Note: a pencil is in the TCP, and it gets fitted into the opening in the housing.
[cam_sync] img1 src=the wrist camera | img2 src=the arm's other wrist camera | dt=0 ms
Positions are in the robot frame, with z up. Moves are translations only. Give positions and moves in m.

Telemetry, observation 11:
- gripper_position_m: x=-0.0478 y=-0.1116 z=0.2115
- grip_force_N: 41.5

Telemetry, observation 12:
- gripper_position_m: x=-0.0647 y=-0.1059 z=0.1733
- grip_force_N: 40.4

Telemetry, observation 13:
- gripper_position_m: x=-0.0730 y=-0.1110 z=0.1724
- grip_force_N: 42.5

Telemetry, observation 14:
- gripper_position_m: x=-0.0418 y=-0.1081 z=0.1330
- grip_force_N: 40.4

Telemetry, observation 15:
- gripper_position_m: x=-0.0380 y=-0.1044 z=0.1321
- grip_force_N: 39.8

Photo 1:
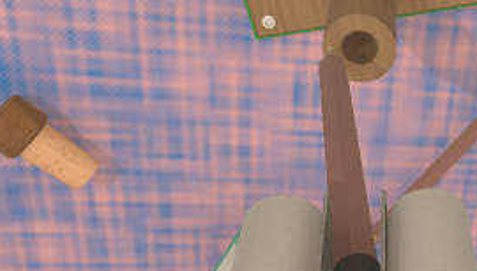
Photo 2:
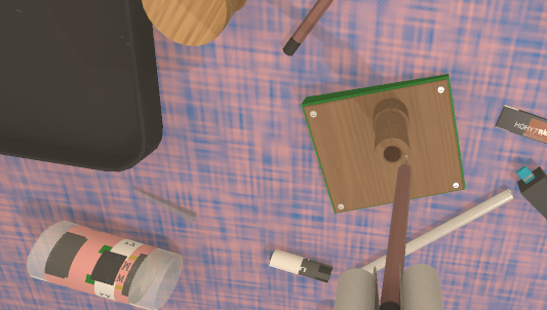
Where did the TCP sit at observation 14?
x=-0.0418 y=-0.1081 z=0.1330
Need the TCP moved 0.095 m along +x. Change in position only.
x=0.0950 y=0.0000 z=0.0000
